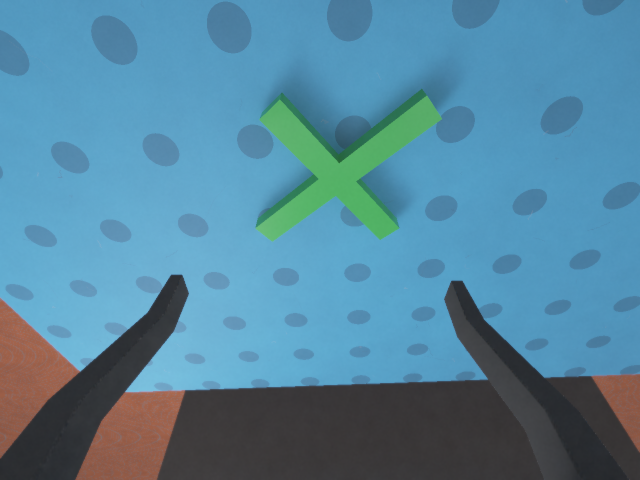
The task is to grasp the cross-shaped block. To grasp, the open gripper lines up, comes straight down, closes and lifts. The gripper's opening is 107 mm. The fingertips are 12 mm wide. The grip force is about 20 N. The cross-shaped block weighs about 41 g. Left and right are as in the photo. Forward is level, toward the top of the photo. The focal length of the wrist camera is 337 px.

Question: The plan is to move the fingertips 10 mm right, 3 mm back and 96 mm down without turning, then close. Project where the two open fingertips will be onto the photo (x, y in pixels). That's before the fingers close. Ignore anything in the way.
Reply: [250, 173] and [420, 177]

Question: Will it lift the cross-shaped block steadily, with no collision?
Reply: Yes

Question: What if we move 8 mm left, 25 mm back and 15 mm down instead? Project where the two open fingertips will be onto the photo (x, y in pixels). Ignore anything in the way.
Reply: [192, 297] and [410, 302]

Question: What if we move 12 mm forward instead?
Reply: [177, 262] and [455, 269]
